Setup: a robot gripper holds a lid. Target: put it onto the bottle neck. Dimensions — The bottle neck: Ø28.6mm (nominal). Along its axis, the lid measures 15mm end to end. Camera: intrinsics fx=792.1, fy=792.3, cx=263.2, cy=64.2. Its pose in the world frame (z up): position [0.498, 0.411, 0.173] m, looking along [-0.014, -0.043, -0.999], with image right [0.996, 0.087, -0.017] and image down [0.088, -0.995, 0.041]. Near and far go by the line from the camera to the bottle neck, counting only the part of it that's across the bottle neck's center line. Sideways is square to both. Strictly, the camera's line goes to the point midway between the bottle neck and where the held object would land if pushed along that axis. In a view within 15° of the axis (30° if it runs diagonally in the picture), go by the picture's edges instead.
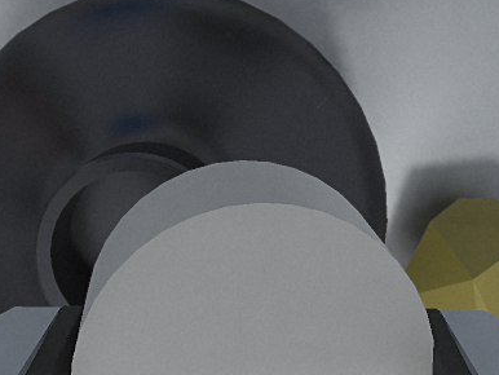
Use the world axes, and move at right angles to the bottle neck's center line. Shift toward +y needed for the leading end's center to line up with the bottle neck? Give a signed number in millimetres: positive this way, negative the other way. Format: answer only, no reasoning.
-3

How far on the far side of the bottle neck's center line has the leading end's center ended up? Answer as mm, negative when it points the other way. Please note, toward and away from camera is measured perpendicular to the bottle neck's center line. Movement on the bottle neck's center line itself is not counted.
-7

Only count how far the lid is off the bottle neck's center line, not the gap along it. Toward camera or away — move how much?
7 mm away from the camera.

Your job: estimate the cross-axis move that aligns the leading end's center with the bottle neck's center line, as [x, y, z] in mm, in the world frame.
[-16.2, -2.8, 0.0]

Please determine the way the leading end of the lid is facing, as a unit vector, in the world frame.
[-0.15, 0.07, -0.99]

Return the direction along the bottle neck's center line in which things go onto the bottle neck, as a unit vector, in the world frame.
[0.00, 0.00, -1.00]

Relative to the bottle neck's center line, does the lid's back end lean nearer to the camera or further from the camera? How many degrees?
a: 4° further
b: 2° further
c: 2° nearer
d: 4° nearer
b

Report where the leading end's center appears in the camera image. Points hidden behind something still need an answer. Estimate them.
(241, 307)

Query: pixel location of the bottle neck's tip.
(133, 253)

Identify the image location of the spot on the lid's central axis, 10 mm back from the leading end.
(251, 352)

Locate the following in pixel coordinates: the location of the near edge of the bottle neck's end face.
(168, 164)

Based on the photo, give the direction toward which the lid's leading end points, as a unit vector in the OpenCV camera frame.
[-0.13, -0.13, 0.98]

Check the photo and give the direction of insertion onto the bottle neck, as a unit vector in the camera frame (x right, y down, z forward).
[0.02, -0.04, 1.00]

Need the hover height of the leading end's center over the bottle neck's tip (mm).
25

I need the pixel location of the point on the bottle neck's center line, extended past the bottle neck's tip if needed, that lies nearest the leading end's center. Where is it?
(90, 318)

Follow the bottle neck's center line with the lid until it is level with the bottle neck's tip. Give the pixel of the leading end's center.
(249, 244)

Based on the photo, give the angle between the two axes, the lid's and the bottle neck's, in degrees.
10
